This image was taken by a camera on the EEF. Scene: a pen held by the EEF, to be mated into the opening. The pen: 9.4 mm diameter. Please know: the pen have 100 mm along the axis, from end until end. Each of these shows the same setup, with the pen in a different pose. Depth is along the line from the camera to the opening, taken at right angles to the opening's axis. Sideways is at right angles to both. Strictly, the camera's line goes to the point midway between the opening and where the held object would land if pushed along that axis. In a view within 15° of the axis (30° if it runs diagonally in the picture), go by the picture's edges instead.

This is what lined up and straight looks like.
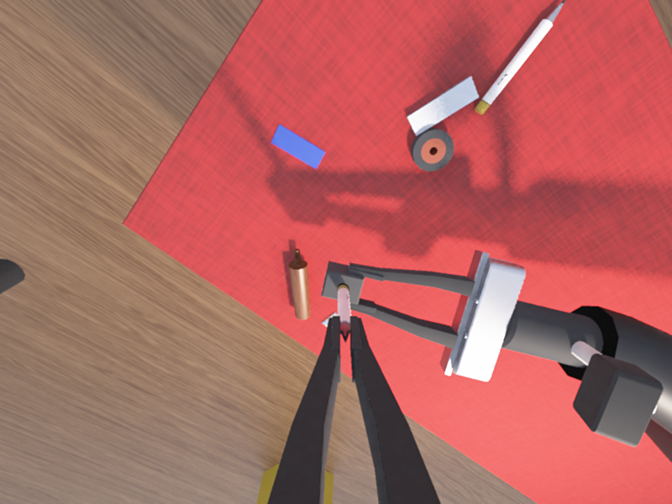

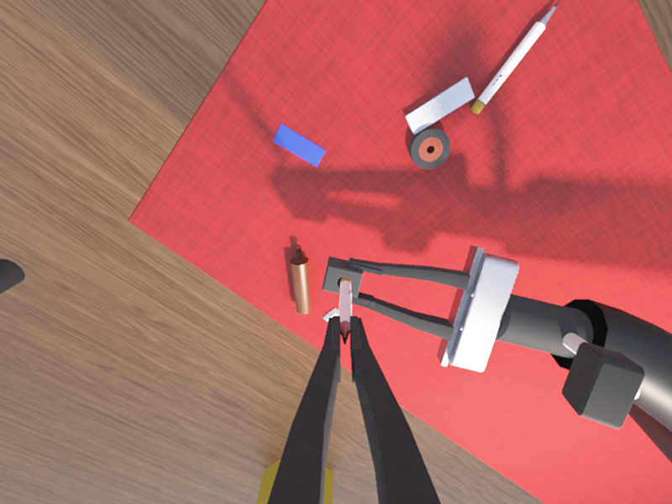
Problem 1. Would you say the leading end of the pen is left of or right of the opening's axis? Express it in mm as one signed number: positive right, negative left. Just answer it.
2.6
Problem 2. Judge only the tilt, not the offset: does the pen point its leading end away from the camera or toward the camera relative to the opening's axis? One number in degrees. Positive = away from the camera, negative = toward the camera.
-5
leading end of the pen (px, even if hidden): (345, 281)
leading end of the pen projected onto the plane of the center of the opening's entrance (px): (345, 277)
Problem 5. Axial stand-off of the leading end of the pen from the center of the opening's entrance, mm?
Can't tell exactly from this far: roughly 0 to 29 mm. A closer look would settle it.

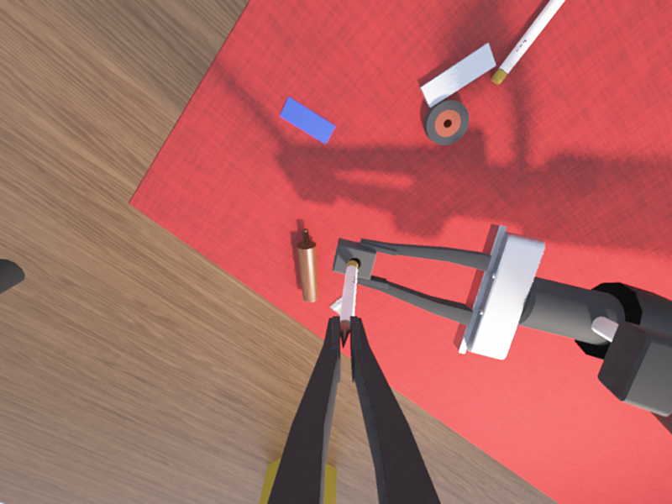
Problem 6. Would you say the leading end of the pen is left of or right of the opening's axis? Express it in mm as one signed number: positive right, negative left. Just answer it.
-2.2
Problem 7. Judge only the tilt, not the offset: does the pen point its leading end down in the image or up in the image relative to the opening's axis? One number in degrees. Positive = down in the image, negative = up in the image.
-16
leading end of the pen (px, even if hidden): (352, 264)
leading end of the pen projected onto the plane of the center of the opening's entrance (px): (352, 264)
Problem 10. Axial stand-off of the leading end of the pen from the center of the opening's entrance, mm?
Can't tell exactly when looking along the axis: roughly 0 to 18 mm. A look from the side would settle it.

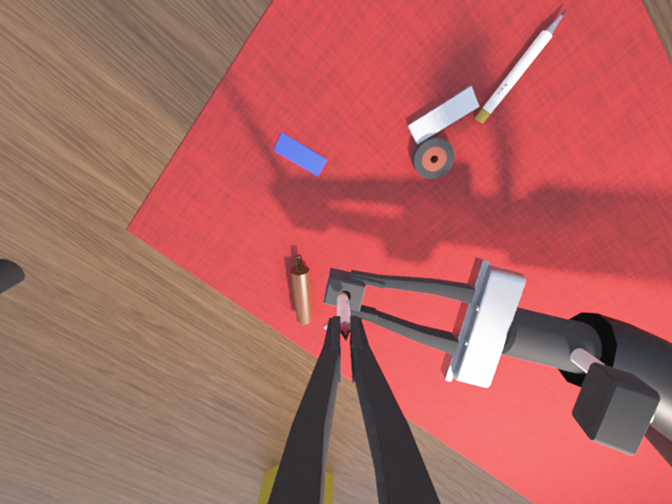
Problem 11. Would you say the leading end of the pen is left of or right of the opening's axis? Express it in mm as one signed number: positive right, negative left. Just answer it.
-2.4
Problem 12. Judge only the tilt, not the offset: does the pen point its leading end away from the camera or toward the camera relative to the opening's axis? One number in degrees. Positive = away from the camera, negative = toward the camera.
5
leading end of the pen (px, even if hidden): (342, 296)
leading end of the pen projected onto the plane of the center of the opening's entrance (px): (342, 295)
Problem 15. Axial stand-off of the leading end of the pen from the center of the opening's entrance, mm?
Can't tell exactly from this far: roughly 0 to 21 mm. A closer look would settle it.

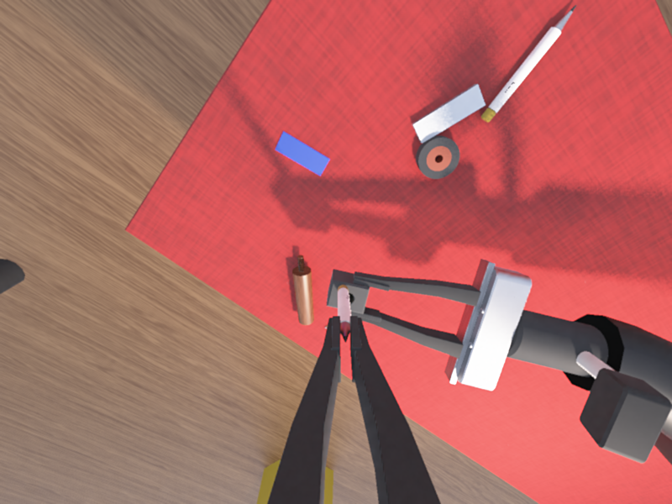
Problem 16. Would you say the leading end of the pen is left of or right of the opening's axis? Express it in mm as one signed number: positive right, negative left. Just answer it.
-4.2
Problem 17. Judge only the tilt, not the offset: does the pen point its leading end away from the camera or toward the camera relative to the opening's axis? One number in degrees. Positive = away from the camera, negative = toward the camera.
1
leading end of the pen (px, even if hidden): (343, 289)
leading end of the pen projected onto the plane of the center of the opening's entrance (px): (342, 289)
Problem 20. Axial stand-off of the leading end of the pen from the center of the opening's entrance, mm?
Can't tell exactly from this far: roughly 0 to 16 mm. A closer look would settle it.

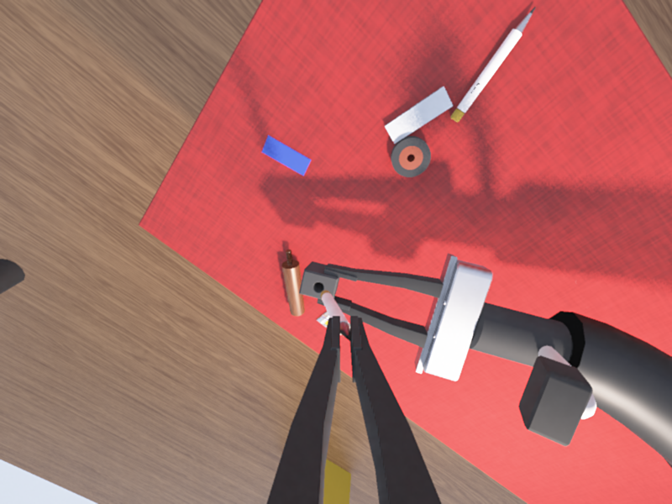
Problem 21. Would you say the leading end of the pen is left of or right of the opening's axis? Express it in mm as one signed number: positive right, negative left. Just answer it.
9.0
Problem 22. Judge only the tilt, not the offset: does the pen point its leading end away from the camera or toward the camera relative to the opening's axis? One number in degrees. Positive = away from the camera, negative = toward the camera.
10
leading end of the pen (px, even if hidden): (325, 295)
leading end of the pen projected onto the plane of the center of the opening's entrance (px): (328, 287)
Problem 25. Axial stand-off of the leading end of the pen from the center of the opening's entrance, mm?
Can't tell exactly from this far: roughly 11 to 41 mm. A closer look would settle it.

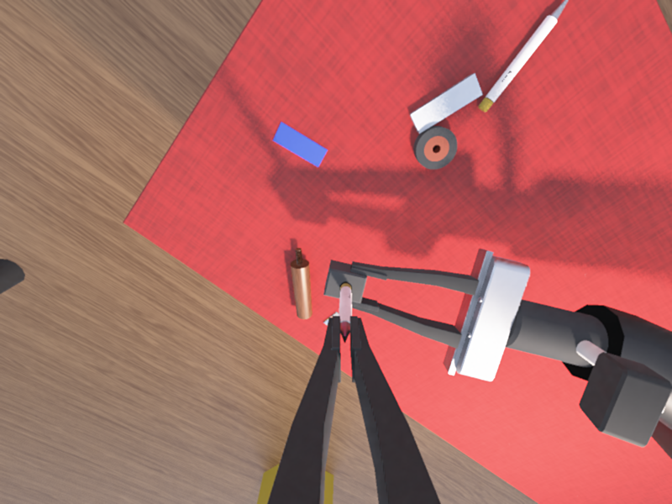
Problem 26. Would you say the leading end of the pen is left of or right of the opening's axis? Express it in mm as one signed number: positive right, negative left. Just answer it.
0.2
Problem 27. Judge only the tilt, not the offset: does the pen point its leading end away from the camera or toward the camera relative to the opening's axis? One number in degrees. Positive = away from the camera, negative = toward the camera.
-1
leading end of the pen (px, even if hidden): (345, 288)
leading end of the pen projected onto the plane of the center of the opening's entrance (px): (345, 287)
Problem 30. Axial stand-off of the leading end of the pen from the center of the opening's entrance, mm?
Can't tell exactly from this far: roughly 0 to 16 mm. A closer look would settle it.

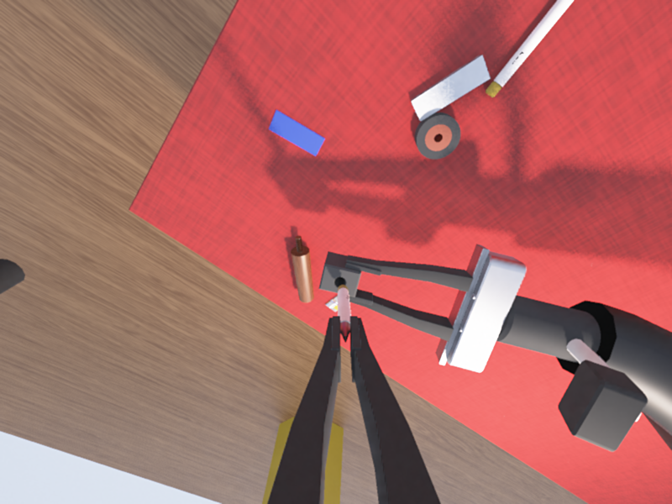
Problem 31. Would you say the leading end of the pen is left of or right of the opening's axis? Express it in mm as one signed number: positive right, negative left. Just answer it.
3.2
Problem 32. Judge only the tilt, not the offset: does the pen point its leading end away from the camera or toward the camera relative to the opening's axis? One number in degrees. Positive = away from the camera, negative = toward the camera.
7
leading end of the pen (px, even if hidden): (343, 289)
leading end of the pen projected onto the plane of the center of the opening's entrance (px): (343, 286)
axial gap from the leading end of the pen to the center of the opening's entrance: 6.9 mm
